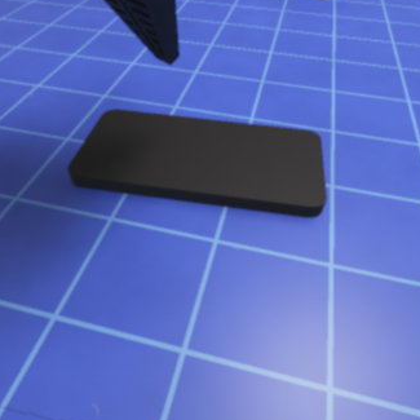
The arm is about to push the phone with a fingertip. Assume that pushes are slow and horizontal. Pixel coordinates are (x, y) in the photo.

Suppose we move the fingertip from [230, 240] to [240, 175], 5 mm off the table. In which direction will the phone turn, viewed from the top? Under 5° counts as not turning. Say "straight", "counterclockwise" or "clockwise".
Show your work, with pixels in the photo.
In the photo, it goes mostly up.
The center of mass is at [201, 156].
The push's line passes right of the center of mass.
Pushing up, right of the center of mass, turns it counterclockwise.
Answer: counterclockwise
